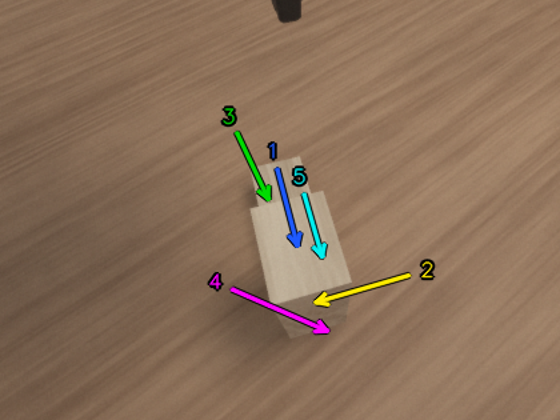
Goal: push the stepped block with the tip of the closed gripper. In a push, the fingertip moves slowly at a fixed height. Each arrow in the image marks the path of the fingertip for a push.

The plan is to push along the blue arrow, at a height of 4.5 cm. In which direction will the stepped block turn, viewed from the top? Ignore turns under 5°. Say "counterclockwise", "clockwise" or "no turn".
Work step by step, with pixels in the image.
The push goes from (277, 169) to (297, 245).
In the image, it goes mostly down.
The center of mass is at (299, 254). Projected to the push's height, it's at (296, 241).
The push's line passes through the center of mass.
Pushing down, through the center of mass, slides it with almost no turn.
Answer: no turn
